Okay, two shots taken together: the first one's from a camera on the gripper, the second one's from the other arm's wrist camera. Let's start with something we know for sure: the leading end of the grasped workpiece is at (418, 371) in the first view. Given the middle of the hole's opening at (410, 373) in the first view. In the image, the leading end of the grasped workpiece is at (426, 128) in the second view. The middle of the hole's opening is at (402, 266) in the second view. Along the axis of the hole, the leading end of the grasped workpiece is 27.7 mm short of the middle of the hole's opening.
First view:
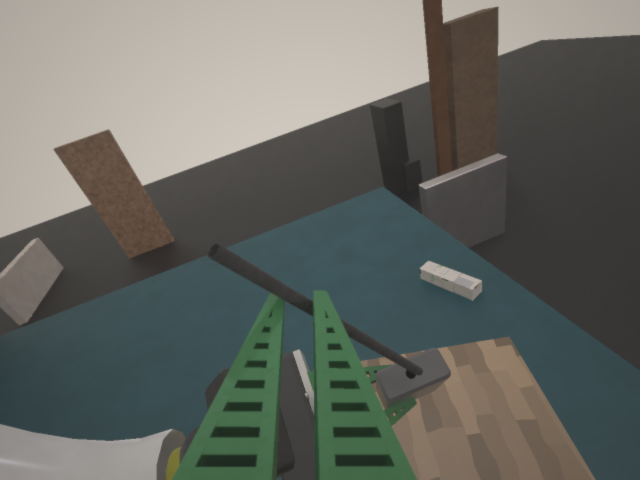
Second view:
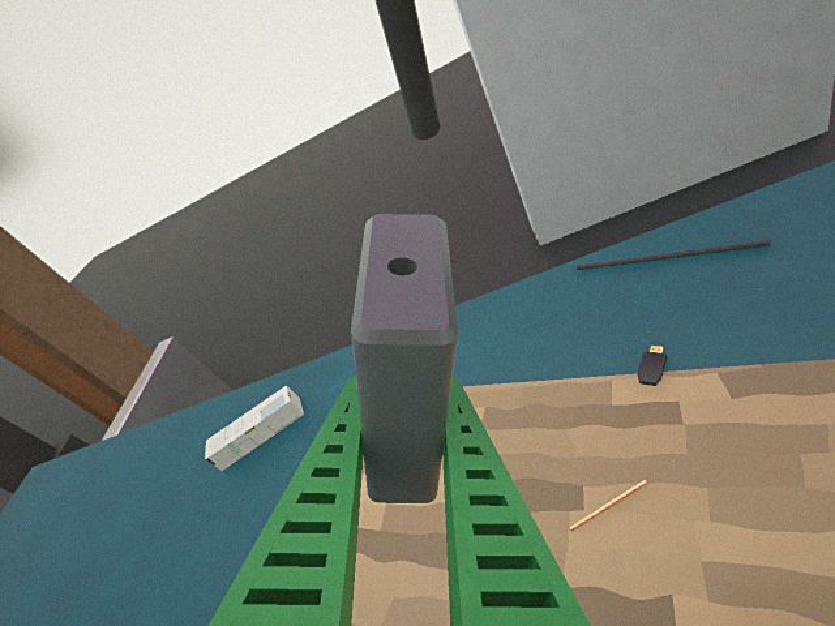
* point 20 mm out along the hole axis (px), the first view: (413, 367)
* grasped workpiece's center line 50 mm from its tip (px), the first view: (374, 345)
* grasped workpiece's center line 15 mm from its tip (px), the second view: (405, 42)
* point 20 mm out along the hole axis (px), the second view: (403, 173)
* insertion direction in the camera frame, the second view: [-0.01, 0.73, 0.68]
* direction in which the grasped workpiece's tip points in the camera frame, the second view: [0.23, 0.38, 0.90]
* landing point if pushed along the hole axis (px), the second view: (420, 266)
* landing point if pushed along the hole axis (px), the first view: (413, 379)

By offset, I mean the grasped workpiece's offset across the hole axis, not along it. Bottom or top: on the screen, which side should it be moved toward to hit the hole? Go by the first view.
top

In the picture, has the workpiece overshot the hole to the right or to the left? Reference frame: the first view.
It has overshot to the right.

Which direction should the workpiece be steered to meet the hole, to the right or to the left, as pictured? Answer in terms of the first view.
It should be steered to the left.

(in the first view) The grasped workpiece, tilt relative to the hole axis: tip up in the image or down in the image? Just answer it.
down

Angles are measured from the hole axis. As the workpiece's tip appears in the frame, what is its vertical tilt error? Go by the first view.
Tip tilted down

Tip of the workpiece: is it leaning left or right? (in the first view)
Right.

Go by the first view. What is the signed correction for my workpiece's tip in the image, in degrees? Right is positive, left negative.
-27°

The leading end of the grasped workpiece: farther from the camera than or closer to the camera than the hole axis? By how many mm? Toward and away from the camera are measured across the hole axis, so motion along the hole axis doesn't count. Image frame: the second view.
0 mm
